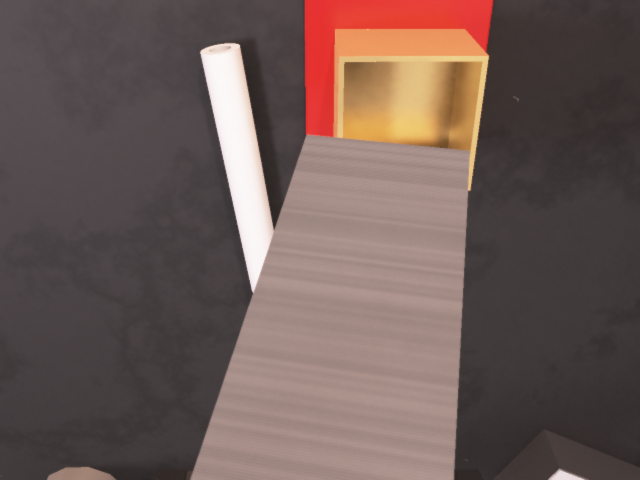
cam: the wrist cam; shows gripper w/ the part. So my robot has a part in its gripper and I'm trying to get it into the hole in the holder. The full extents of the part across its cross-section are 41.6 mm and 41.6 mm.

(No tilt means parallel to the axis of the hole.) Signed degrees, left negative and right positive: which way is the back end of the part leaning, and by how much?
-16°
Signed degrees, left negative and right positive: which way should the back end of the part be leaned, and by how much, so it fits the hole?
+16°
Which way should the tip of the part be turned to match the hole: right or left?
Left
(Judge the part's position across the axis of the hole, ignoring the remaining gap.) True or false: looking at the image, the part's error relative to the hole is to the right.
False
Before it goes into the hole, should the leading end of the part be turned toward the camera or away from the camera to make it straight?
away
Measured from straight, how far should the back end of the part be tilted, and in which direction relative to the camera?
11°, toward the camera
